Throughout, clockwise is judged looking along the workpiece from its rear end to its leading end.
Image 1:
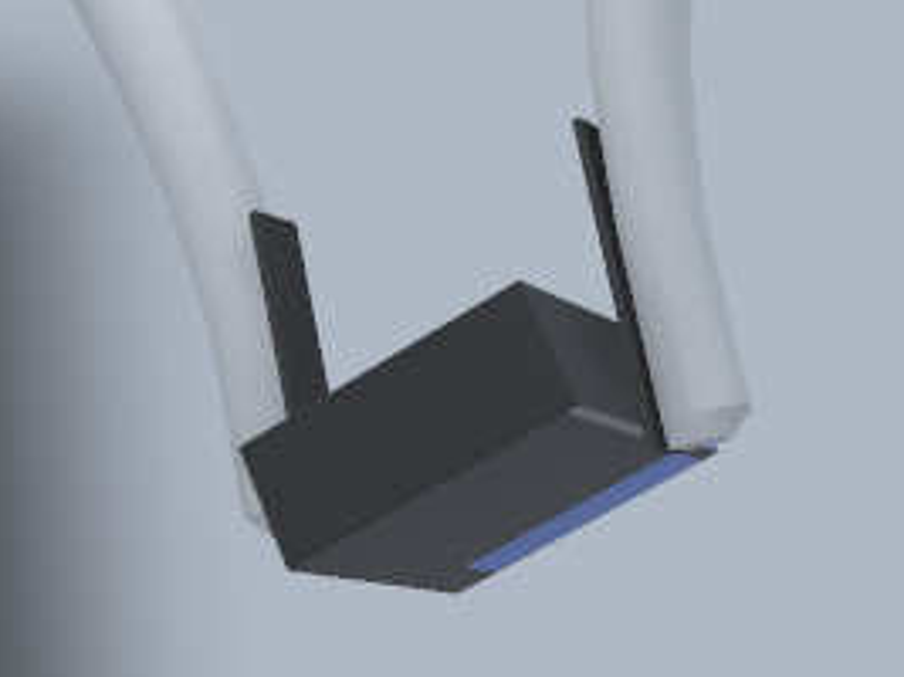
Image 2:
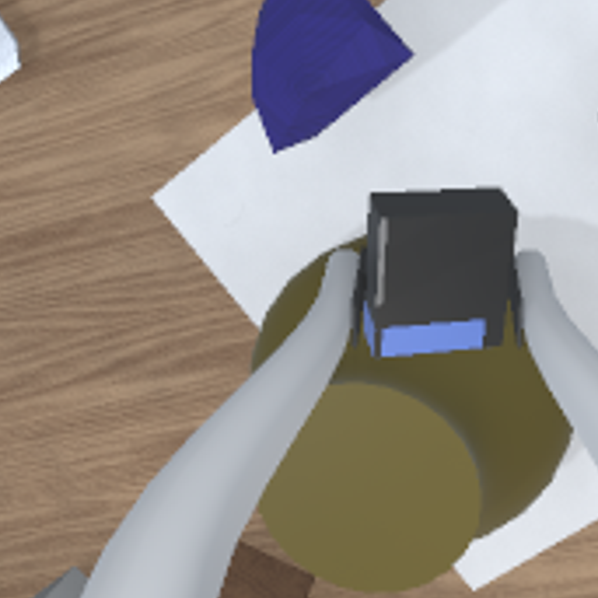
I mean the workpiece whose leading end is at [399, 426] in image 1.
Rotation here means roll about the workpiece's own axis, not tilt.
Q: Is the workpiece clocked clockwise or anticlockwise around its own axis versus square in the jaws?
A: Clockwise
